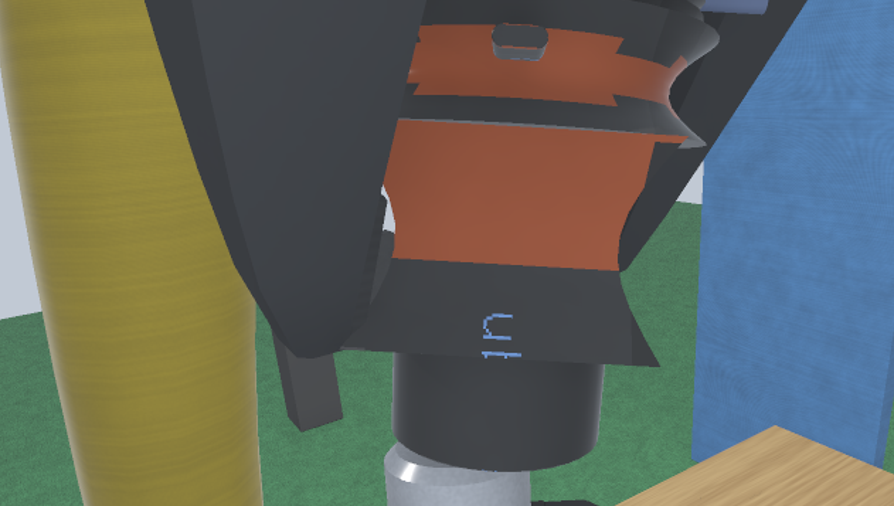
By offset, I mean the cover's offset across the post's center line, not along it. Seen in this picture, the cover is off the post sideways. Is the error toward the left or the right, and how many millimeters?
Toward the right, 6.4 mm

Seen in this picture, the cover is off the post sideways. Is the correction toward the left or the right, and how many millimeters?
Toward the left, 6.4 mm

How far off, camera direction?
3.4 mm too close to the camera.

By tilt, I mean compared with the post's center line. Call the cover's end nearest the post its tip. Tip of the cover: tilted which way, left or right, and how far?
6° to the left
